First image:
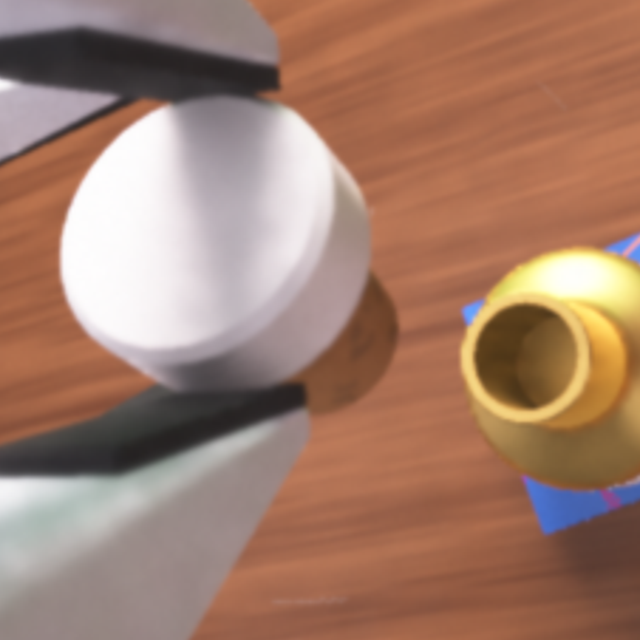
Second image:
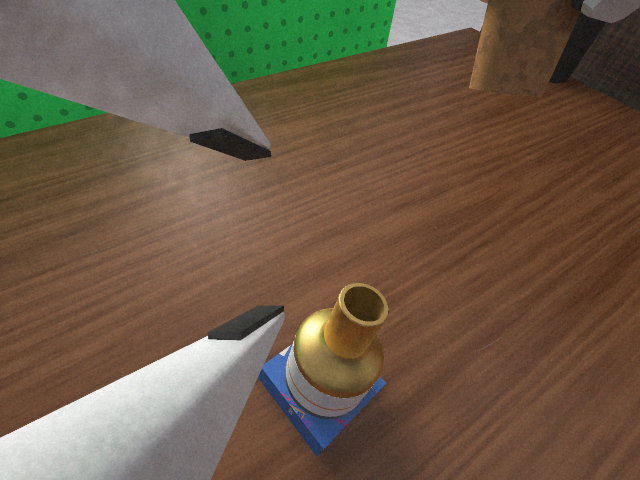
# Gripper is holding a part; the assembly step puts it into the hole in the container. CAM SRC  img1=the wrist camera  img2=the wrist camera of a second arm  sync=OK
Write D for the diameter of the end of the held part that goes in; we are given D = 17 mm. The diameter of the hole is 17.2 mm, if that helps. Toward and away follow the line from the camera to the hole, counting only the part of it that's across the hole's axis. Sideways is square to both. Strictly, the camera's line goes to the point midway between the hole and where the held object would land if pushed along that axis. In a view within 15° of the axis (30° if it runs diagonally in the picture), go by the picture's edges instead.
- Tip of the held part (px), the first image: (324, 339)
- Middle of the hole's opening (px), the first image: (525, 356)
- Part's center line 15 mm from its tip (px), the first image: (256, 278)
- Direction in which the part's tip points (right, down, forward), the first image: [0.30, 0.39, 0.87]
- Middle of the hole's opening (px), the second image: (364, 303)
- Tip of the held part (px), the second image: (504, 91)
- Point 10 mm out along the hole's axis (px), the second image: (372, 288)
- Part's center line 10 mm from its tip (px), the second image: (521, 40)
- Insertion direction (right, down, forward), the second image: [-0.22, 0.70, 0.68]
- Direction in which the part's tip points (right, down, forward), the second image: [-0.09, 0.87, 0.49]
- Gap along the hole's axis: 88.1 mm
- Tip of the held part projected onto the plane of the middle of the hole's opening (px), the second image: (375, 308)
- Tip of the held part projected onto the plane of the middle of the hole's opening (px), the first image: (546, 377)
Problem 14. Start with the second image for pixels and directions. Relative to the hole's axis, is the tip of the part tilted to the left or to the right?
Right
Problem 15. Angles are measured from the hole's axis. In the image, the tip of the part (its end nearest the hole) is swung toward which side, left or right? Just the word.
right
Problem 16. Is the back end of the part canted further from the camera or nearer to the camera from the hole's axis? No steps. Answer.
Further
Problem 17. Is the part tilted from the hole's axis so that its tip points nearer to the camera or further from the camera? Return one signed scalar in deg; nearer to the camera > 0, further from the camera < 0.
10
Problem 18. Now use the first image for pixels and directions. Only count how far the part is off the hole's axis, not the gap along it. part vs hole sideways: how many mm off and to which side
3.5 mm, right
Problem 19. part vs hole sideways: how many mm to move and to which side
3.5 mm, left
